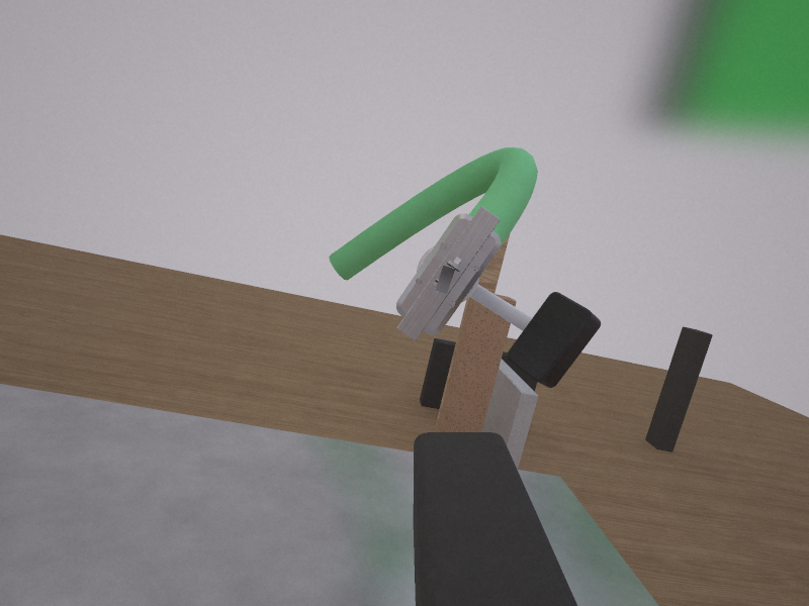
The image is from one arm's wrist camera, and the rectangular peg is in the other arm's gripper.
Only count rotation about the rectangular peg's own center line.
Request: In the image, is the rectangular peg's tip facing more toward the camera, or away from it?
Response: toward
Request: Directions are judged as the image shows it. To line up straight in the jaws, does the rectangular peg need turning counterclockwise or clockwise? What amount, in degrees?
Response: clockwise, 16.2°
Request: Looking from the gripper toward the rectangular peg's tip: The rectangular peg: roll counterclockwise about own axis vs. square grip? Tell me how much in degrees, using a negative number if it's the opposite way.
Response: -16.2
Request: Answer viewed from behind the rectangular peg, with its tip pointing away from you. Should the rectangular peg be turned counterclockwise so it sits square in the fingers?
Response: yes
